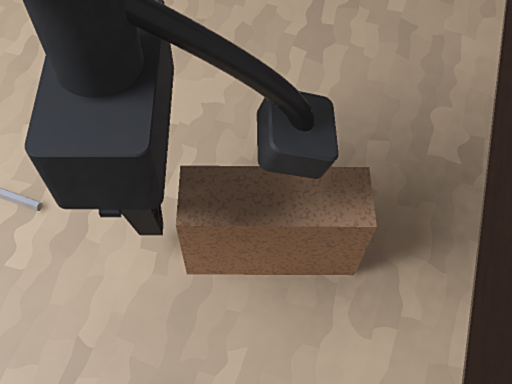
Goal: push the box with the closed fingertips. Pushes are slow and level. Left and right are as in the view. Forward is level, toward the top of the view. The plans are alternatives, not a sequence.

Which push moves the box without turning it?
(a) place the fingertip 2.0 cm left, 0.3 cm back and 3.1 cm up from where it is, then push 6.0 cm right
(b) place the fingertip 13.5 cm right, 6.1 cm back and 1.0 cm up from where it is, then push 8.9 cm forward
(a)

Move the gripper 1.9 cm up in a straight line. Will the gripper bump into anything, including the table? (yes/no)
no

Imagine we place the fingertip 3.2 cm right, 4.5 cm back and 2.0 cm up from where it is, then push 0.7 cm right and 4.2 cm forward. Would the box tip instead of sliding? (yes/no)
no

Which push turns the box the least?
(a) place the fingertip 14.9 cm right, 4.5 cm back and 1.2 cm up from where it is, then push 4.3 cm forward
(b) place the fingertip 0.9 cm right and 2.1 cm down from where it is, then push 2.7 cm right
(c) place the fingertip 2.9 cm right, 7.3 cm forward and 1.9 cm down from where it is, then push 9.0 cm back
(b)

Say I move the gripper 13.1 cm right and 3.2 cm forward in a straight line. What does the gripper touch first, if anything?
The box

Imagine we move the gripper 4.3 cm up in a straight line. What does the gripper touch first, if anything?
Nothing

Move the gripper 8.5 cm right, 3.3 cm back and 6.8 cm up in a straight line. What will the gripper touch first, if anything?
The box
